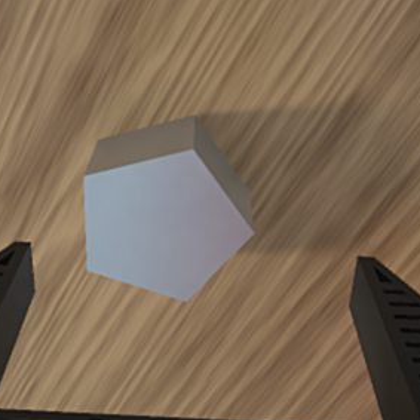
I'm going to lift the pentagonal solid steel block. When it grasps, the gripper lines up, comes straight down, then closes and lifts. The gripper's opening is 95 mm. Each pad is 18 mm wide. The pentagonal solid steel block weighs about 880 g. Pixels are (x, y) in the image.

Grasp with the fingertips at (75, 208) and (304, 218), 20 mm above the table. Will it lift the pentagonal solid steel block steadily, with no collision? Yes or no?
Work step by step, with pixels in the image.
Way in: clear.
The fingers overlap it by 15 mm from their tips.
Width at the pads: 66 mm
Once gripped, the pads press on it head-on.
Weight: about 880 g
Center of mass: (163, 206), 4 mm horizontally from the middle of where it's gripped
The pads can hold that.
Answer: Yes
